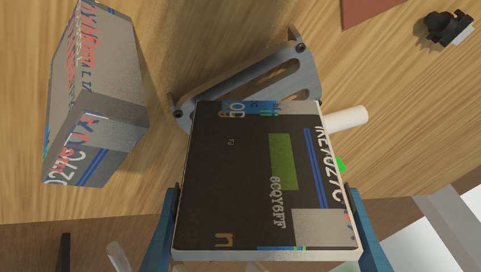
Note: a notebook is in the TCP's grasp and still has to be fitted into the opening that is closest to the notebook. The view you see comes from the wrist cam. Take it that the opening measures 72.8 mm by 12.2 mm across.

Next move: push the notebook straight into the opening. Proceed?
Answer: No. Swing the notebook's back end 13° right and 16° away from the camera, pivoting on its leading end. Twist it 24° counterclockwise, as seen from its back end. Shift the notebook 0.31 cm left and 0.32 cm towards the camera. Then guide it straight in.
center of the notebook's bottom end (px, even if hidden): (256, 105)
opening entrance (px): (243, 91)
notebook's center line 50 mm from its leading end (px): (259, 172)
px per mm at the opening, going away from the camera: 1.1
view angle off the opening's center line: 48°
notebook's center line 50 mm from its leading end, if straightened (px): (289, 179)
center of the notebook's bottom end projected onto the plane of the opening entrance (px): (250, 92)
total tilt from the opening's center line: 20°
